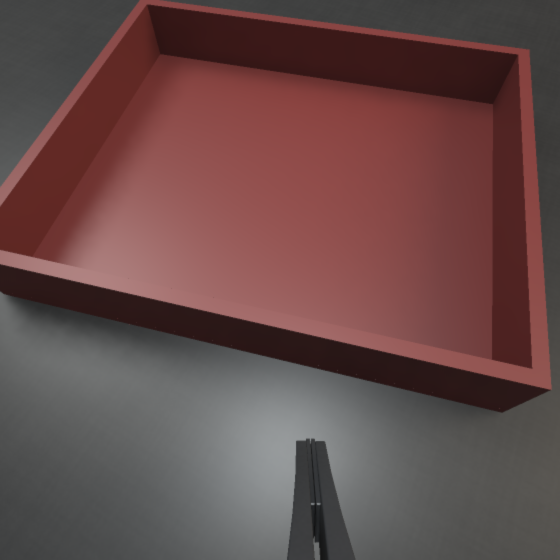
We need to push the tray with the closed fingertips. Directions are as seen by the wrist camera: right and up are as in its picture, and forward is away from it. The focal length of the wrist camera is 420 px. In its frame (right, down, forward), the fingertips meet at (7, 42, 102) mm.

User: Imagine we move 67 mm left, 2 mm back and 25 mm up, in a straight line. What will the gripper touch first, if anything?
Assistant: Nothing

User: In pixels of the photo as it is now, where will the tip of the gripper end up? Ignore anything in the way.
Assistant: (31, 354)
